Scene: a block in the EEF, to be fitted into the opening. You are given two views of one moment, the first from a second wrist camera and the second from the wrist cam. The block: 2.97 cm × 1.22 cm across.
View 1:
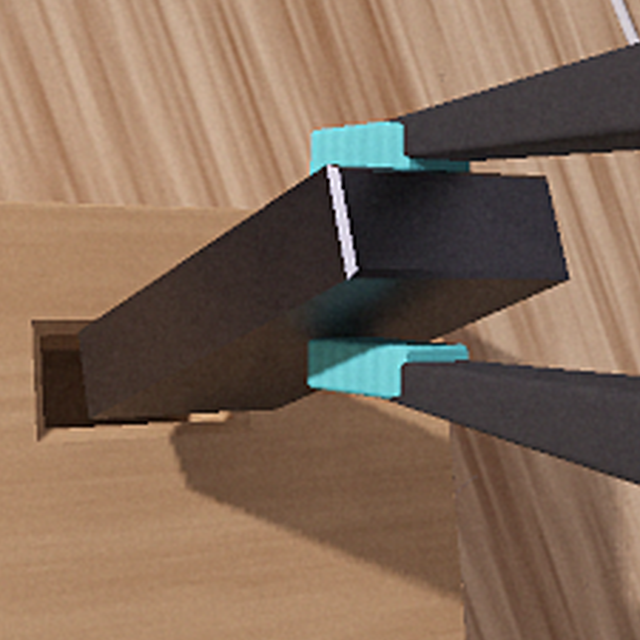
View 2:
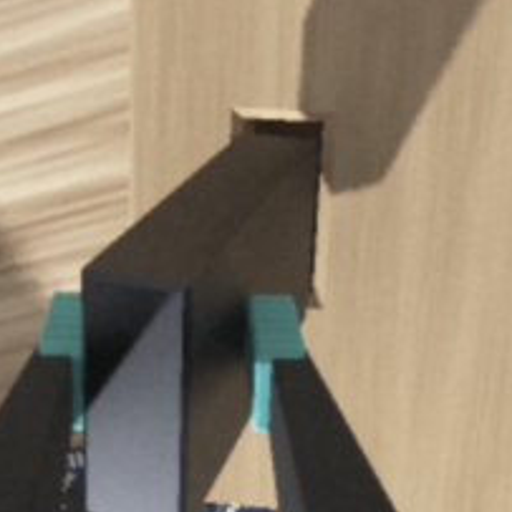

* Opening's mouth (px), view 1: (145, 377)
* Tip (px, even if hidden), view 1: (177, 373)
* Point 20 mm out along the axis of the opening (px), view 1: (213, 368)
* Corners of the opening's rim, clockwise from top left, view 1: (45, 333), (234, 330), (239, 418), (49, 429)
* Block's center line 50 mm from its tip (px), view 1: (381, 262)
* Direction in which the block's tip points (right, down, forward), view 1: [-0.49, 0.32, 0.81]
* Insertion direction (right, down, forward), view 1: [-0.50, 0.14, 0.85]
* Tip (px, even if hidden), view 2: (275, 225)
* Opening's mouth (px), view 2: (278, 211)
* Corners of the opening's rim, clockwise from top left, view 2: (242, 119), (324, 123), (313, 298), (235, 292)
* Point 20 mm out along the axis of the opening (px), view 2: (271, 252)
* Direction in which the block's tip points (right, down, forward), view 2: [0.31, -0.30, 0.90]
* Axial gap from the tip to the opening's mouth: 8.8 mm
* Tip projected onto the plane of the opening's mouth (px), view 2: (278, 208)
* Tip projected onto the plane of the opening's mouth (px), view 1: (148, 377)
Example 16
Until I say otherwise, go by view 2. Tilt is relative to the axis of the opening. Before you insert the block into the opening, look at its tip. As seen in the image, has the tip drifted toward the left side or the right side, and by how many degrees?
The right side, 10.5 degrees
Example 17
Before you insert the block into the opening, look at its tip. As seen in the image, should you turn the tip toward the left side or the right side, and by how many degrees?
The left side, 10.5 degrees
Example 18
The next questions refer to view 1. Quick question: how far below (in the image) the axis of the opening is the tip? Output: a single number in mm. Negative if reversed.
0.0
